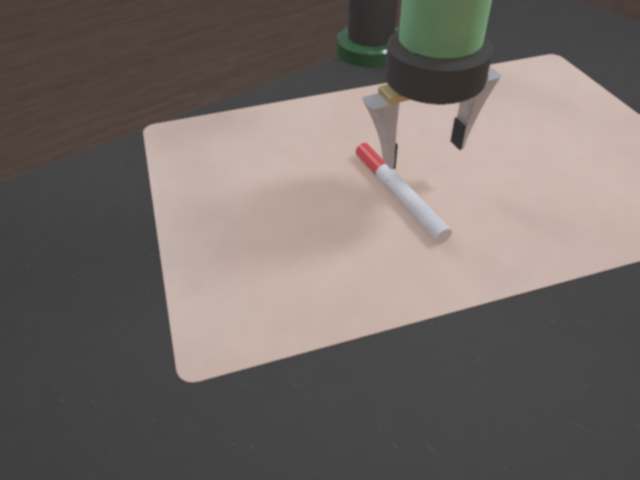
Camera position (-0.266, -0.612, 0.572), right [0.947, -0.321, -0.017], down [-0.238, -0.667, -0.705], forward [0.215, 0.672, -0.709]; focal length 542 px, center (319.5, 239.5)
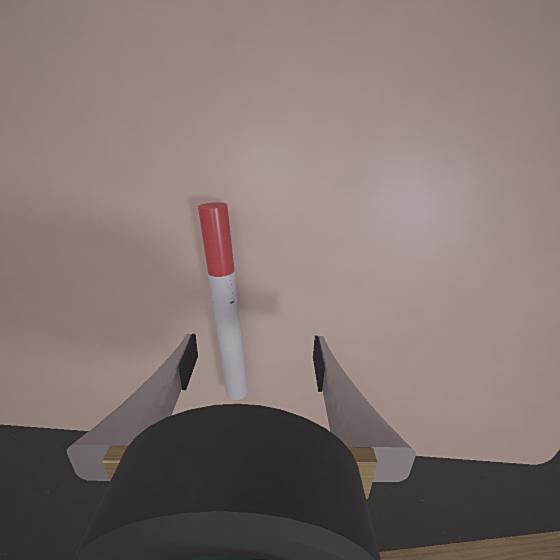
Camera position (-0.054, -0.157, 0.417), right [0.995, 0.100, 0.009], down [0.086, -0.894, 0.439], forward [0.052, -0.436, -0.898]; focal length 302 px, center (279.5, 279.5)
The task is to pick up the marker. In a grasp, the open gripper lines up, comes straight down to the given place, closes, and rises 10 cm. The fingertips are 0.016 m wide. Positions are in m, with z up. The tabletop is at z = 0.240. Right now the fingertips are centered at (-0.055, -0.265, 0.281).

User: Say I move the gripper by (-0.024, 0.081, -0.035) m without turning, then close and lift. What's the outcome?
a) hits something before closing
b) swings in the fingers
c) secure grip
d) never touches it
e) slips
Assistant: d
